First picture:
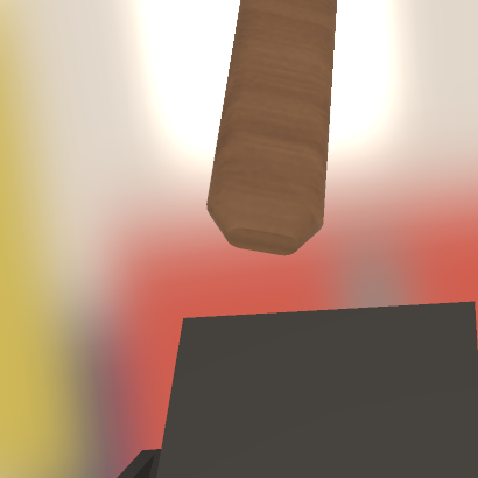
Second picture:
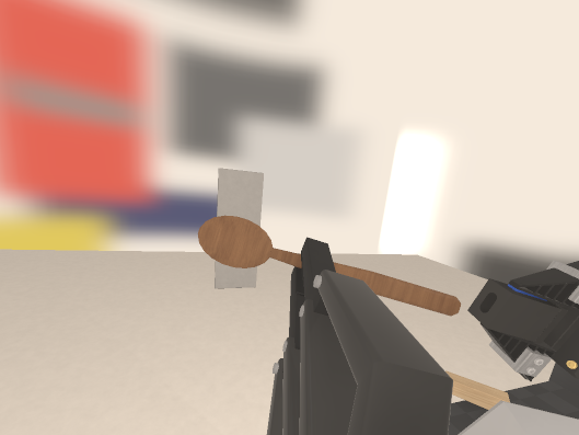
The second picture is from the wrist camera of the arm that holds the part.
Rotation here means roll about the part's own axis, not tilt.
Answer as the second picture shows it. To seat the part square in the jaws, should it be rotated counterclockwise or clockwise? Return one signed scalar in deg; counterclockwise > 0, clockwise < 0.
-29.0
